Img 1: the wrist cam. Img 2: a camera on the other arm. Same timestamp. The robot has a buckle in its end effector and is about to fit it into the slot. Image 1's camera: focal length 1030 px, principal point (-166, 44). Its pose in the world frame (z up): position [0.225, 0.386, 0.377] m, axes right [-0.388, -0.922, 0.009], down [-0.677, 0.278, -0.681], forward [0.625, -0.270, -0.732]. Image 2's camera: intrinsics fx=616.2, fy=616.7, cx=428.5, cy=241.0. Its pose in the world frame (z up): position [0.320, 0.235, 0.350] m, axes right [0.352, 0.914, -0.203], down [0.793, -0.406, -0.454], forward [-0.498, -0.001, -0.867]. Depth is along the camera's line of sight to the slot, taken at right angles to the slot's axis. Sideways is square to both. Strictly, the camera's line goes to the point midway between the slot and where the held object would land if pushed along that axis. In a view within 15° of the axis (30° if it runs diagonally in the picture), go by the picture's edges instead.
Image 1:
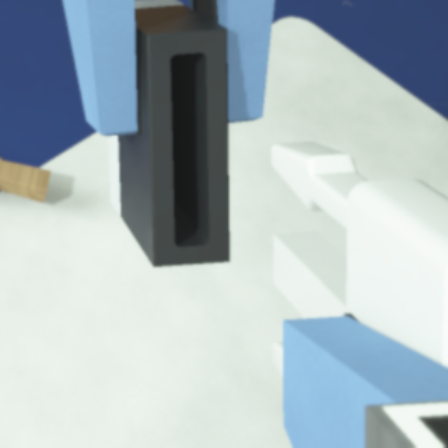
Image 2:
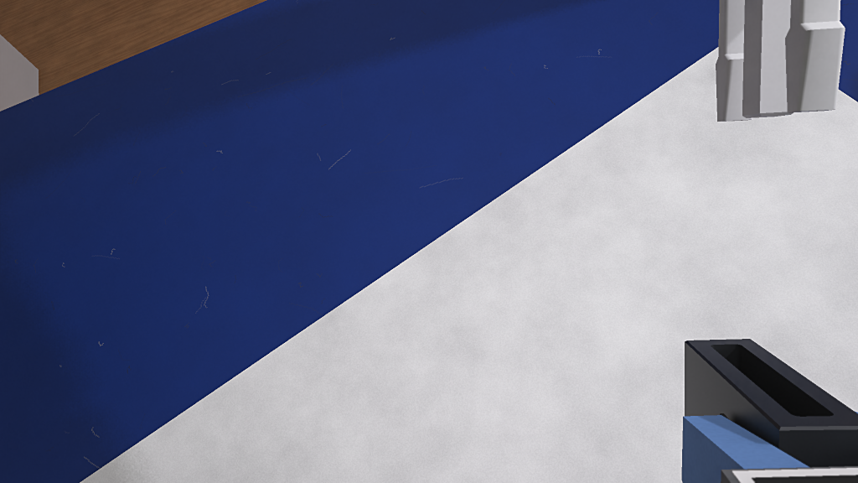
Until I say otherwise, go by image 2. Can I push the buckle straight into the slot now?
Yes. It's lined up and straight, so slide it straight in.

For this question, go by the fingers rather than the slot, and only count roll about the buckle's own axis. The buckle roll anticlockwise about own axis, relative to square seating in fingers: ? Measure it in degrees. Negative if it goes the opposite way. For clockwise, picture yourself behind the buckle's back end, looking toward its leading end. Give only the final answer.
0
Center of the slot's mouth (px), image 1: (190, 151)
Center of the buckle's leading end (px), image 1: (293, 255)
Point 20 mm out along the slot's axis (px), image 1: (227, 189)
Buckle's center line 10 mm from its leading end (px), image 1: (324, 287)
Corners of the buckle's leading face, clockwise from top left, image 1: (271, 143), (315, 140), (314, 362), (272, 365)
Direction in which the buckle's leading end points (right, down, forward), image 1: [0.04, -0.20, 0.98]
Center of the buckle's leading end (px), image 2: (767, 116)
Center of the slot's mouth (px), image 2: (762, 374)
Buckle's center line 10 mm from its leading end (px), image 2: (769, 57)
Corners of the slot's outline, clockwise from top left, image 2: (709, 344), (739, 344), (836, 416), (793, 416)
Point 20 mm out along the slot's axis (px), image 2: (764, 268)
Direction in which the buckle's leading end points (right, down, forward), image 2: [0.05, 0.99, 0.14]
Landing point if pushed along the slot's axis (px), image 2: (762, 374)
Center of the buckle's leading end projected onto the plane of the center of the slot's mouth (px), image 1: (189, 151)
